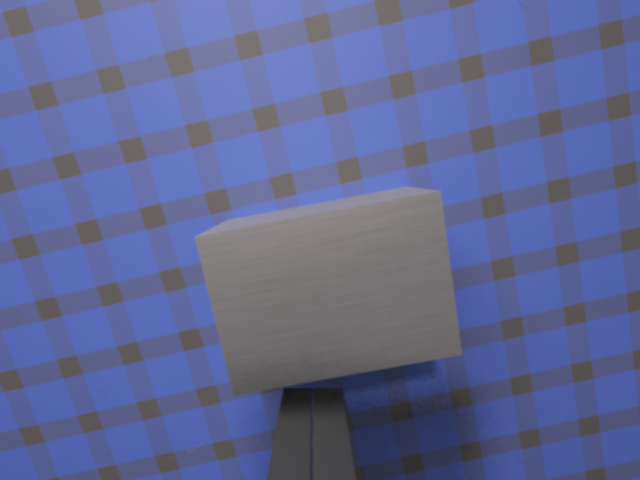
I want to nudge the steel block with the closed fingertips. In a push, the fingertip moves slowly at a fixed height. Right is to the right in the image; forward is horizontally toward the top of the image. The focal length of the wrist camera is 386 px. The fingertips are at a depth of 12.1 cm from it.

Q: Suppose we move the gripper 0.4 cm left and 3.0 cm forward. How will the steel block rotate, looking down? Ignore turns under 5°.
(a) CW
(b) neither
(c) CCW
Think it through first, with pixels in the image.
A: The push goes from [312, 411] to [300, 320].
In the image, it goes mostly up.
The center of mass is at [329, 278].
The push's line passes left of the center of mass.
Pushing up, left of the center of mass, turns it clockwise.
Answer: a

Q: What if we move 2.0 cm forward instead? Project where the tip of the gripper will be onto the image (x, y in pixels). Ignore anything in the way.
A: [312, 352]
